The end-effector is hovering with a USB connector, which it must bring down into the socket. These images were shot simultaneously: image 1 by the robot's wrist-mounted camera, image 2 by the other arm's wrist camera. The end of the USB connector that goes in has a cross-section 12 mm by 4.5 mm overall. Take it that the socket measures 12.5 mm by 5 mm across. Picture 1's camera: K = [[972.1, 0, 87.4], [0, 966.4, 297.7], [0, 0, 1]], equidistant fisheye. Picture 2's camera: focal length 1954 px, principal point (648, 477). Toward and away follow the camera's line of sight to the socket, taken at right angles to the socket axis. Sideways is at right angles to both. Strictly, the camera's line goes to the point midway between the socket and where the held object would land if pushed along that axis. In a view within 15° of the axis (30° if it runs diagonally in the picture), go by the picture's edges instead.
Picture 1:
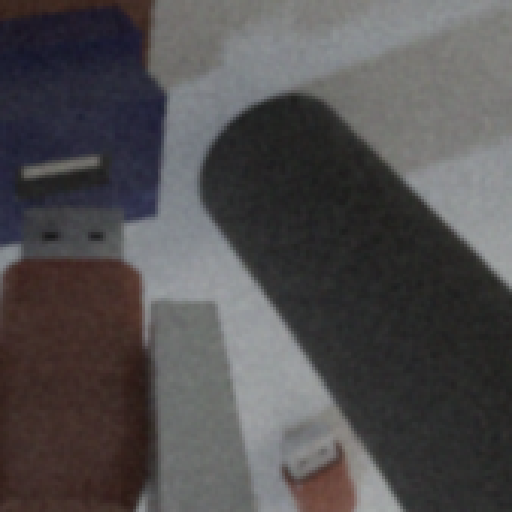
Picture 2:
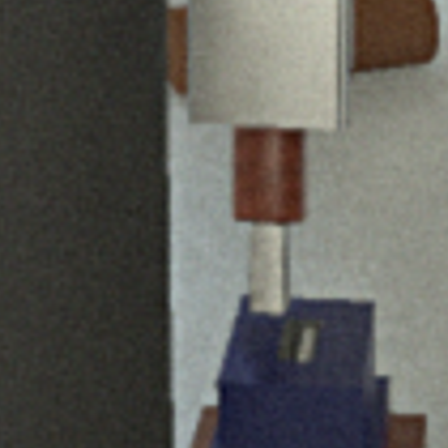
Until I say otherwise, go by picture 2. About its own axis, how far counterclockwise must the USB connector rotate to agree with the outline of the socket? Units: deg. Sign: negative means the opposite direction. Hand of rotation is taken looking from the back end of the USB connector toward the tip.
-2
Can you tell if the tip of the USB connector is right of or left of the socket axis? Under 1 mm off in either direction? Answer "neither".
Left
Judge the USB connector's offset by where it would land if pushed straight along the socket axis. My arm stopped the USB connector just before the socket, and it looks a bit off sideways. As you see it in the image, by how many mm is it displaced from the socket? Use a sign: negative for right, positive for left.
+3.9 mm
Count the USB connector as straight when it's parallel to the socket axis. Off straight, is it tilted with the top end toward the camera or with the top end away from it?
Top away
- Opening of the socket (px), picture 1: (63, 176)
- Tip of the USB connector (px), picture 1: (74, 221)
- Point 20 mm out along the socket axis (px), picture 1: (122, 277)
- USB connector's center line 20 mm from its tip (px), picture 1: (69, 336)
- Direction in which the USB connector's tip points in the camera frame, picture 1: [0.02, -0.68, 0.74]
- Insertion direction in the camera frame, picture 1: [-0.33, -0.64, 0.69]
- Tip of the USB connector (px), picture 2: (269, 309)
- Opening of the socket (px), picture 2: (299, 339)
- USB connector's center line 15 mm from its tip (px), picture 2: (271, 197)
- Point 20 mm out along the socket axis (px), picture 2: (297, 202)
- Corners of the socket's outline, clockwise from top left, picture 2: (286, 318), (322, 320), (313, 361), (276, 359)
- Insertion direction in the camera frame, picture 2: [-0.08, 0.86, 0.51]
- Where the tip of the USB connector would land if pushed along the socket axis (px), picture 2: (270, 338)
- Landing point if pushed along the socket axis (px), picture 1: (63, 201)
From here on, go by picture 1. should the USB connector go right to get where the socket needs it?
yes
